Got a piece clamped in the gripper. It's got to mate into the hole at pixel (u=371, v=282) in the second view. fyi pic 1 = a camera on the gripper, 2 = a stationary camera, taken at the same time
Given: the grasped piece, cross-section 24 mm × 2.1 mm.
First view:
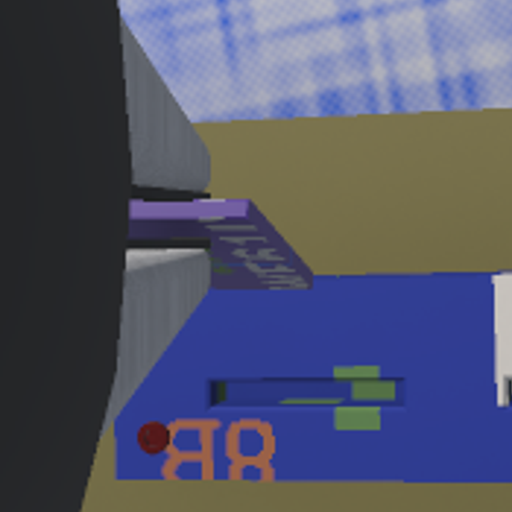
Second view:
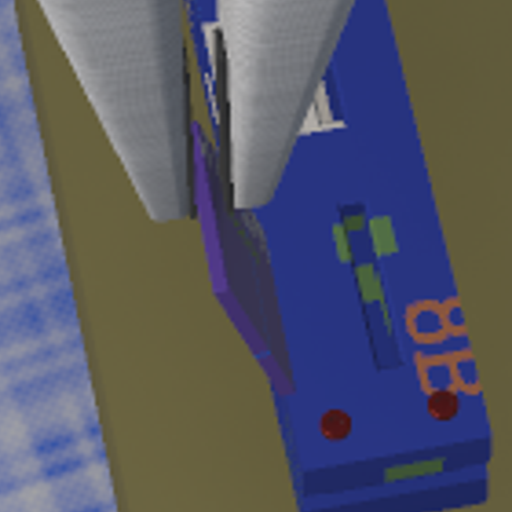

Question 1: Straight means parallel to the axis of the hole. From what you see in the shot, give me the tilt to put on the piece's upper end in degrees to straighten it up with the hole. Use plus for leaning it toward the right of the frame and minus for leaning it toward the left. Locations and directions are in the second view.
14°
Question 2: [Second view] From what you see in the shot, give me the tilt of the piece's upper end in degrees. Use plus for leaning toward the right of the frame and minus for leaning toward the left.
-14°
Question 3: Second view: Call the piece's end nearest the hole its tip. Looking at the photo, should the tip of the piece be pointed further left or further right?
It should be pointed further left.
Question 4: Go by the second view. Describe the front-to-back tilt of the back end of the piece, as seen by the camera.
Leaning toward the camera
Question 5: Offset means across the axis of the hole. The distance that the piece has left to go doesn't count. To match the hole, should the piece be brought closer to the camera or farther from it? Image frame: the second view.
Farther
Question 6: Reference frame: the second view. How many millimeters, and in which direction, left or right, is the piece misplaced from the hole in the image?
13.1 mm, left
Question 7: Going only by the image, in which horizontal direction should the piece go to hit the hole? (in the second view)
Rightward
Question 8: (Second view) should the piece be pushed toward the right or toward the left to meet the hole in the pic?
toward the right
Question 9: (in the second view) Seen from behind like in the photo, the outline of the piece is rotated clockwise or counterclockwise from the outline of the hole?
clockwise
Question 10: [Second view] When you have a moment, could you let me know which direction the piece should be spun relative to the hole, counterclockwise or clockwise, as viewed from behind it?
Counterclockwise
